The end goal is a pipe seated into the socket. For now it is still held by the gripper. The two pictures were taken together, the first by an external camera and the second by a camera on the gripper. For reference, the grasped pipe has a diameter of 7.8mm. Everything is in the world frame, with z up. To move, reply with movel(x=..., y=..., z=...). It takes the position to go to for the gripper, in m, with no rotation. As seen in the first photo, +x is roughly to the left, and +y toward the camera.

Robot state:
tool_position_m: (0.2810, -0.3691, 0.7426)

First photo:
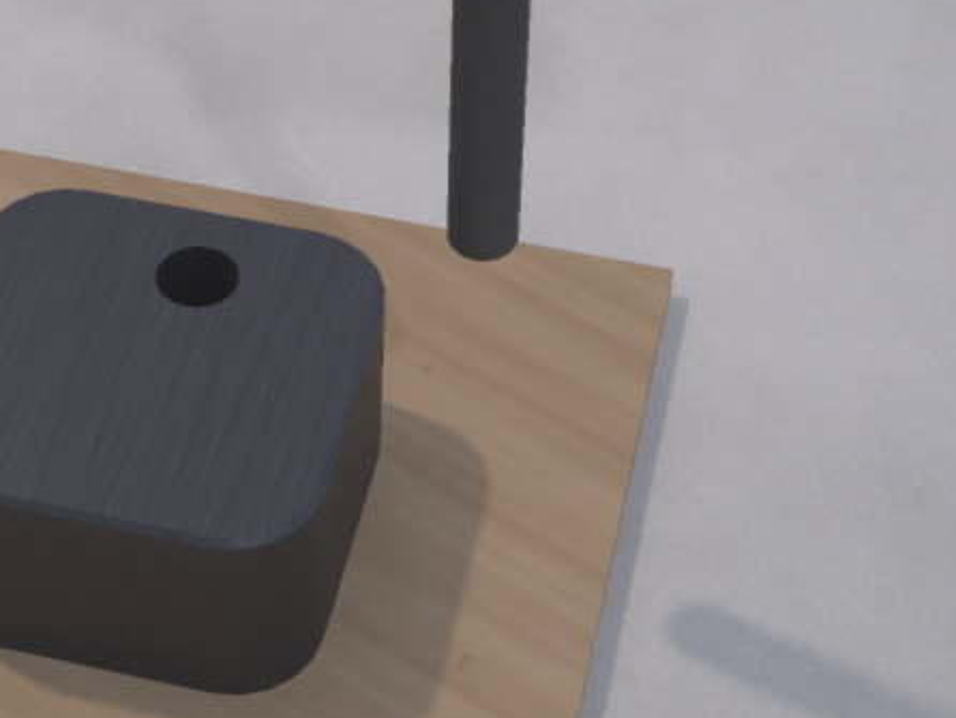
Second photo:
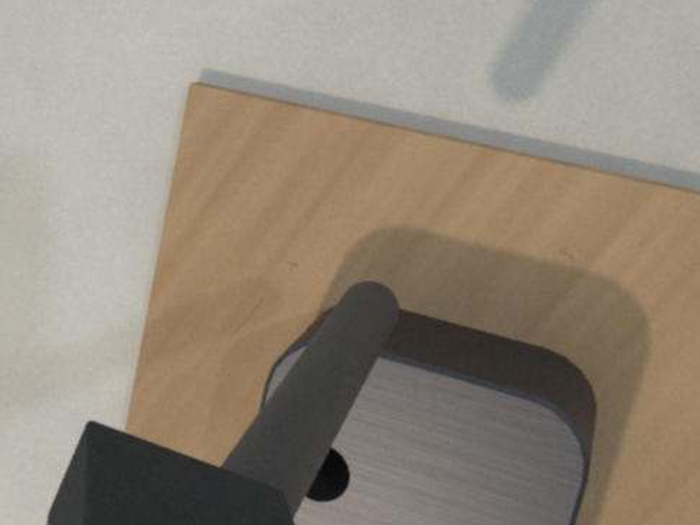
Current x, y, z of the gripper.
(0.2810, -0.3691, 0.7426)
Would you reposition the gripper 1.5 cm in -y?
movel(x=0.2810, y=-0.3841, z=0.7426)
